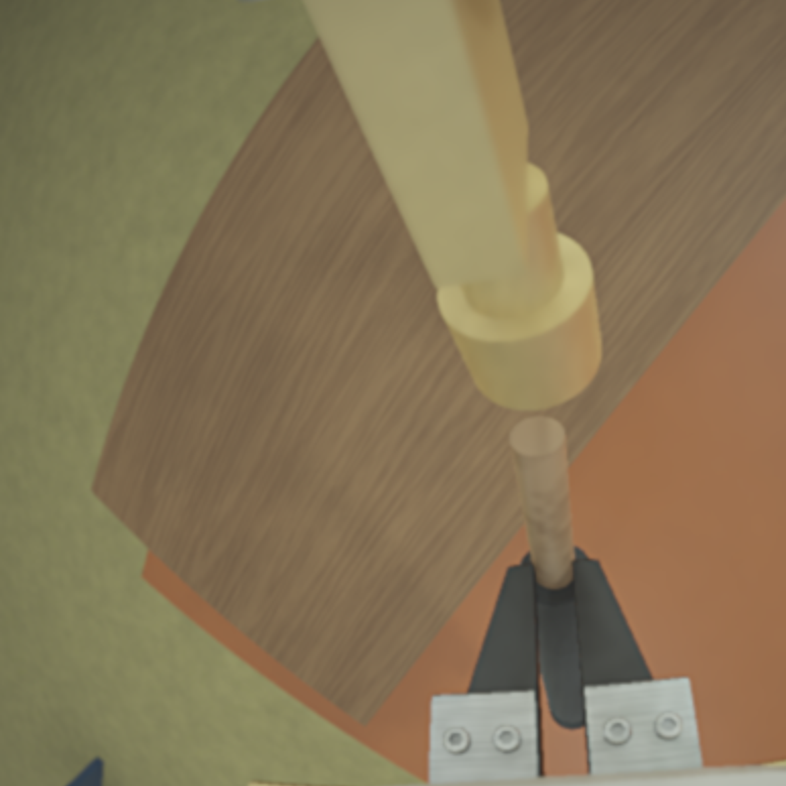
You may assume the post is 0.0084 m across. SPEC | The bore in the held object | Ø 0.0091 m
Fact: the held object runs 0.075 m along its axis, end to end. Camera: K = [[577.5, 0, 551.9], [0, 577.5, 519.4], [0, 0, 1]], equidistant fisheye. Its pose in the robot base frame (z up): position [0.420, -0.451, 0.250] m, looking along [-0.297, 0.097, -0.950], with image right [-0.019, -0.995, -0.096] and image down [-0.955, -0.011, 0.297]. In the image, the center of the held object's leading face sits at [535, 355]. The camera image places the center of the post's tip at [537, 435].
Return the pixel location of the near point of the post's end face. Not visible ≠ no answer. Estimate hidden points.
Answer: [539, 455]

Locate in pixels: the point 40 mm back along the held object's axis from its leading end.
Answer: [449, 72]

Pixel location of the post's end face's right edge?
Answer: [564, 432]

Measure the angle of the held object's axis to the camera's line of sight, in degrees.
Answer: 37°

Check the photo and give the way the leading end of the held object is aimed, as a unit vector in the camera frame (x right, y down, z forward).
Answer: [0.14, 0.33, 0.93]

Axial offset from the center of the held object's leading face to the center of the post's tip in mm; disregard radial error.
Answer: 16.0 mm

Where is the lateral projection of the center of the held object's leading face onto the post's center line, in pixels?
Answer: [525, 349]

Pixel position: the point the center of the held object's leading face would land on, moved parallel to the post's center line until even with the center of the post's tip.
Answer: [545, 441]

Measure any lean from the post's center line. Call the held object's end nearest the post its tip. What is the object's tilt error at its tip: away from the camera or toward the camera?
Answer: The tip is off by 16° away from the camera.

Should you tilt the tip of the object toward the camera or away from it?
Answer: toward

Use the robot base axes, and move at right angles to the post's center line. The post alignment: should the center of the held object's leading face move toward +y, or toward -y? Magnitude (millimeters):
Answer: +y, 1.4 mm

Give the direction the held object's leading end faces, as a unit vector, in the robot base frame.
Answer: [-0.60, -0.06, -0.80]

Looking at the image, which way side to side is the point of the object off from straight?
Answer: Right

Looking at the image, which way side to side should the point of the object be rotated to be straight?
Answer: Left

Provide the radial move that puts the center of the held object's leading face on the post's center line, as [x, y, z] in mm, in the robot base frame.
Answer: [0.7, 1.4, -0.9]

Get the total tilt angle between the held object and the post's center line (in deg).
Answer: 17°
